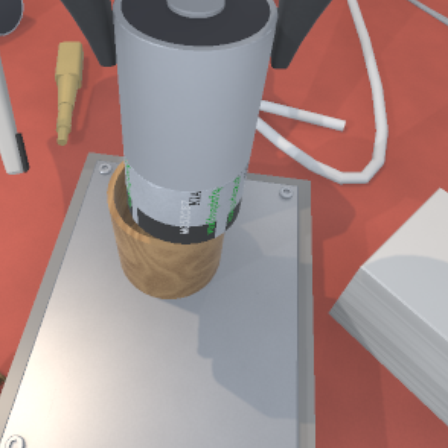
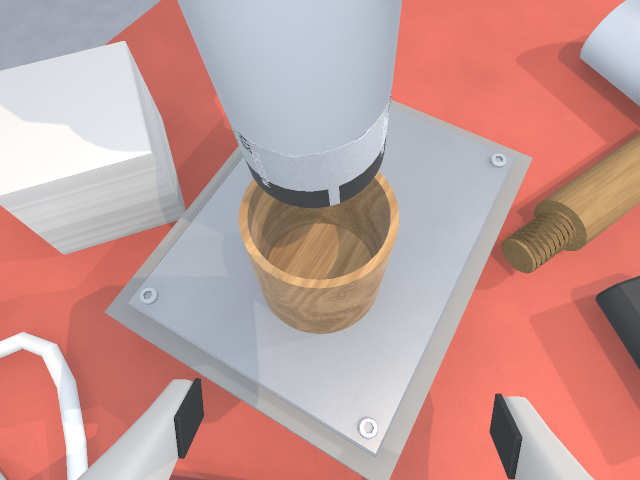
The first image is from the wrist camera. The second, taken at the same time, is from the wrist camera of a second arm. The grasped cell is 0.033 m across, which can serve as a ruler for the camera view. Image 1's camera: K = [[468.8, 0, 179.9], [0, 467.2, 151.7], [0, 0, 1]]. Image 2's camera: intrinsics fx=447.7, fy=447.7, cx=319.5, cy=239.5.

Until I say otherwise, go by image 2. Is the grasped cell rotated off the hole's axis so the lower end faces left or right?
Right
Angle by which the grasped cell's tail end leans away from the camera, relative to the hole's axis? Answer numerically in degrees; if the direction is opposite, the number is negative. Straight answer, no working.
-5
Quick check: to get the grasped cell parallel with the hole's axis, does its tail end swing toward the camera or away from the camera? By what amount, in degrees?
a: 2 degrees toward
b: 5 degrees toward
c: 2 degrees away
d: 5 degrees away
d
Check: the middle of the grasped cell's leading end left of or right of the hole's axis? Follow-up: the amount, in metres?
Left, 0.0006 m
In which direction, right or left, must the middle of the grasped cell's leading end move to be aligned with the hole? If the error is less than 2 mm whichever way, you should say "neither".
neither
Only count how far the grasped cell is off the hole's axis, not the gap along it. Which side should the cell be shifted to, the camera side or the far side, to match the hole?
The camera side, 11.5 mm.
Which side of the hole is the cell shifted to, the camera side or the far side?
The far side, 11.5 mm.
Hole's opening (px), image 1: (168, 190)
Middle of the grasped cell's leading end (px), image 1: (184, 197)
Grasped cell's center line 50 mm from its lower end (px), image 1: (192, 51)
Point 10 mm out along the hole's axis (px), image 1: (168, 172)
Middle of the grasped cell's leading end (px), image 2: (314, 146)
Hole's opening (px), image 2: (318, 212)
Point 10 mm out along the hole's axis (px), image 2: (318, 191)
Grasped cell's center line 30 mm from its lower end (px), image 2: (301, 50)
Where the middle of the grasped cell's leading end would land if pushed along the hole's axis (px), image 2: (315, 174)
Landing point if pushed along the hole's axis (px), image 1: (183, 218)
